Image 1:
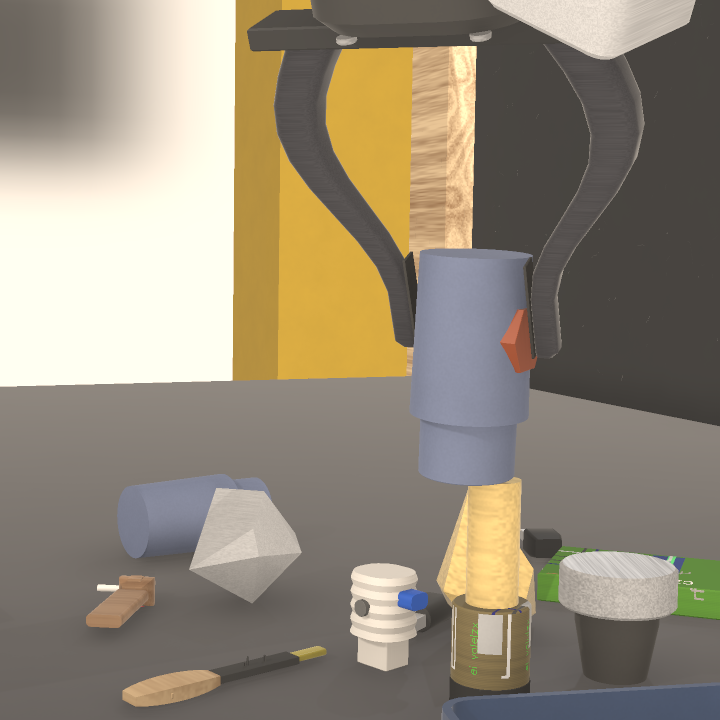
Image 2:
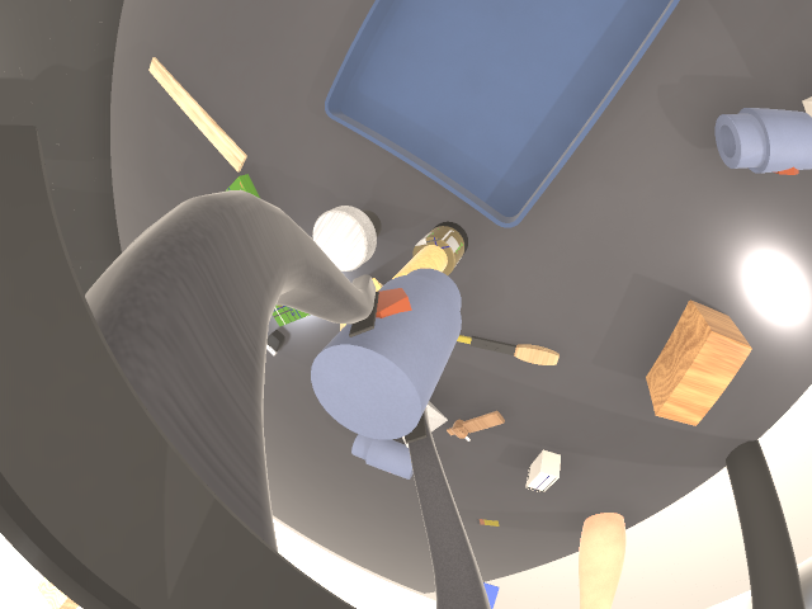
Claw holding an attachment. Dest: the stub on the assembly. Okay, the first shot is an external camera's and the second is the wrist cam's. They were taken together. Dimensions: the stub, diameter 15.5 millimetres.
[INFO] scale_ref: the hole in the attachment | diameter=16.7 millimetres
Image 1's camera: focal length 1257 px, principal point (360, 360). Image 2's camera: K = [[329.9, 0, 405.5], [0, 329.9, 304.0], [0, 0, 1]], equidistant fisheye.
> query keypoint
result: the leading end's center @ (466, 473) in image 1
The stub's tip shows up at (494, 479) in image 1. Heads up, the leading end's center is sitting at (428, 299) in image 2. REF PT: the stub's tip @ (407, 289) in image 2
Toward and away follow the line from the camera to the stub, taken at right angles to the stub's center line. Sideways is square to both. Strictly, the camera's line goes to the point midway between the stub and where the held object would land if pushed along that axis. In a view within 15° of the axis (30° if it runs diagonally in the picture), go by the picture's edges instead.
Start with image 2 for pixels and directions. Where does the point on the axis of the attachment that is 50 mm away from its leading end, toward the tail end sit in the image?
(381, 368)
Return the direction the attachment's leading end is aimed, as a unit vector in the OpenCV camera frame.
[0.32, -0.41, 0.85]
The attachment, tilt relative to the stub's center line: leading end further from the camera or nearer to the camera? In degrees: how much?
further, 5.4 degrees
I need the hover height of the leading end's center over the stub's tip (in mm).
3 mm
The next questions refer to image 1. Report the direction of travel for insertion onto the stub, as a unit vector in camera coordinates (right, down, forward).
[-0.02, 1.00, 0.08]
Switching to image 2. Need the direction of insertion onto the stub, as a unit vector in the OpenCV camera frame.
[0.37, -0.47, 0.80]
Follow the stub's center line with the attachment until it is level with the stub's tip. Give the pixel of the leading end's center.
(430, 296)
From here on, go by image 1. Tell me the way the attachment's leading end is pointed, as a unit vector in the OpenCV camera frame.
[-0.03, 0.98, 0.17]
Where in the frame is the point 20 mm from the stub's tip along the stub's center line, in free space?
(496, 411)
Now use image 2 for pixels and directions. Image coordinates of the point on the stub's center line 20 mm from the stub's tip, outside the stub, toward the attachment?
(387, 311)
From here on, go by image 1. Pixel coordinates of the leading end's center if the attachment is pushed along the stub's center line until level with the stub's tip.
(465, 482)
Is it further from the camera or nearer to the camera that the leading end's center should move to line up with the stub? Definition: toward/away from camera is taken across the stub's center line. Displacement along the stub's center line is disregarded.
further
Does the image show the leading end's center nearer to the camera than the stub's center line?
yes
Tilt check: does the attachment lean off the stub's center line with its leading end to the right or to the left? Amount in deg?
left, 1.3 degrees
